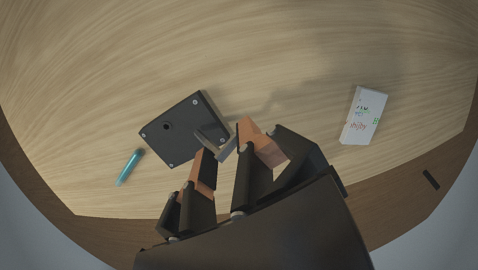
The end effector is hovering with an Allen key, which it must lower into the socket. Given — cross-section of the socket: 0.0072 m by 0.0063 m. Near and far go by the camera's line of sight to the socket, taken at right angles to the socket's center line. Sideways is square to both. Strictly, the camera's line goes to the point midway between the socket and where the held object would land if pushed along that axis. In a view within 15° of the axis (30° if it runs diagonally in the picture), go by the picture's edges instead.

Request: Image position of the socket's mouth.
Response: (166, 126)
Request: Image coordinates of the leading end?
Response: (196, 132)
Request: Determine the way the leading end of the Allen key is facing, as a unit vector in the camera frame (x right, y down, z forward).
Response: [-0.47, -0.27, 0.84]
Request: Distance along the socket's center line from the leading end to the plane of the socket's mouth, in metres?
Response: 0.0075 m
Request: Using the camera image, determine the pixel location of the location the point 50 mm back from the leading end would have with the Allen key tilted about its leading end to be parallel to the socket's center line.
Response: (185, 169)
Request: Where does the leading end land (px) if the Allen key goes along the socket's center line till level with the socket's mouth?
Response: (198, 128)
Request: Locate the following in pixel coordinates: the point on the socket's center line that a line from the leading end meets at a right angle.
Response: (163, 130)
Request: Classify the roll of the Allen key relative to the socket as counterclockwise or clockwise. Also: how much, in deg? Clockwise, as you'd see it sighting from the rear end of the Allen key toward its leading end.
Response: Hard to tell from this view: probably between 11° clockwise and 31° counterclockwise. I'd look again from closer, or from another side.
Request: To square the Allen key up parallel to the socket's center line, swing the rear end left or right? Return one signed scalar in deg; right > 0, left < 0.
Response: -15
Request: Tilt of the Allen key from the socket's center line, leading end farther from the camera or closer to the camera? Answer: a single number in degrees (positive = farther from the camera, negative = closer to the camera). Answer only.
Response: 26
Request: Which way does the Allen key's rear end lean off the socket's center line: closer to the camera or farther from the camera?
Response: closer
